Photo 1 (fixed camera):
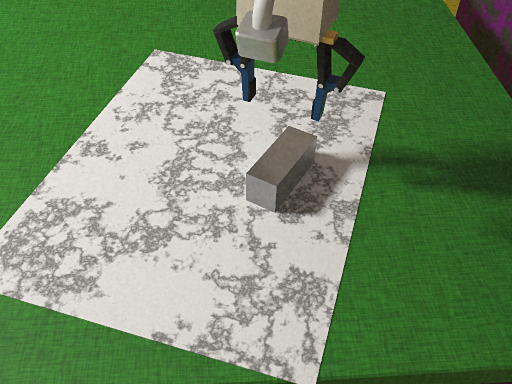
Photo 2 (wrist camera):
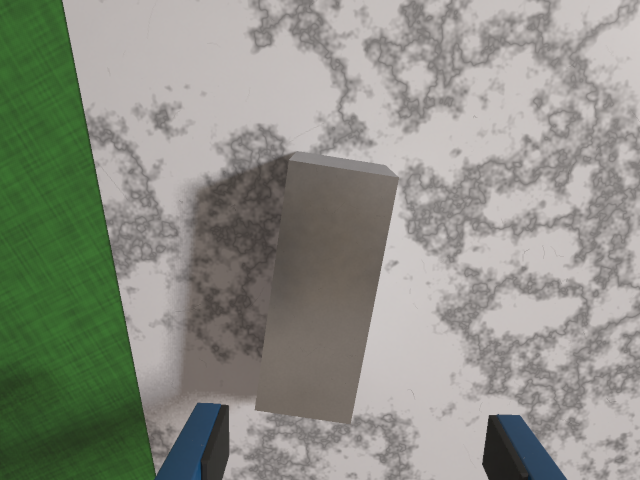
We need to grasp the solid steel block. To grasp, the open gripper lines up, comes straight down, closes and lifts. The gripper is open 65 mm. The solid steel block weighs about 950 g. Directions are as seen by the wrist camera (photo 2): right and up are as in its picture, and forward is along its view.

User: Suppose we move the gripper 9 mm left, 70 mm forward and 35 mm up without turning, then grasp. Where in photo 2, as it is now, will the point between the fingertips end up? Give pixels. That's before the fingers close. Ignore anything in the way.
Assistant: [321, 275]

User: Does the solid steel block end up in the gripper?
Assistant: Yes.

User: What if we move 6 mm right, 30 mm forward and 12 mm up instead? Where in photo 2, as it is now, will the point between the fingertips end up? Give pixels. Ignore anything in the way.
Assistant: [368, 357]

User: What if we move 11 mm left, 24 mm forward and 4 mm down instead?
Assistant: [314, 414]

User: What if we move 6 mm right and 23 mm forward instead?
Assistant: [371, 403]
